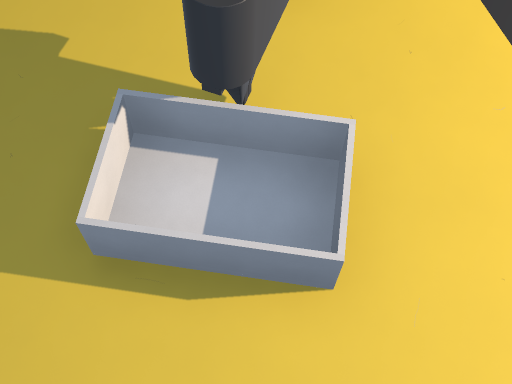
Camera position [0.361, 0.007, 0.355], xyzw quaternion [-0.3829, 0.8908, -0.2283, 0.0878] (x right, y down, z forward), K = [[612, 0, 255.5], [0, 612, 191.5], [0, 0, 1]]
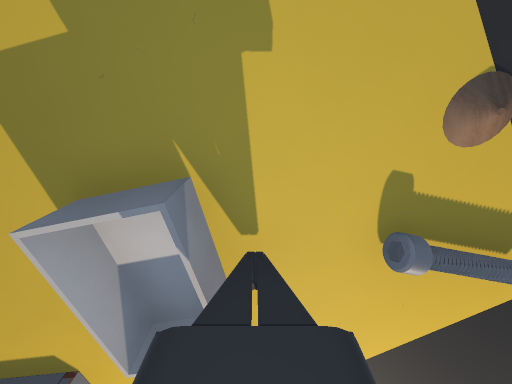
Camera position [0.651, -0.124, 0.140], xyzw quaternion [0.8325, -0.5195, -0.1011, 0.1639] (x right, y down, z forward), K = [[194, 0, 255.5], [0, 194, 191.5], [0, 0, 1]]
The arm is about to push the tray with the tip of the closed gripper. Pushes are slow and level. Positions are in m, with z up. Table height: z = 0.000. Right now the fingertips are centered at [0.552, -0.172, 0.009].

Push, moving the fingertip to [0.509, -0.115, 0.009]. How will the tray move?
It slides along with almost no turn.

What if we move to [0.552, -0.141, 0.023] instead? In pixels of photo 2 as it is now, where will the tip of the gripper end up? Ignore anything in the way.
[217, 252]
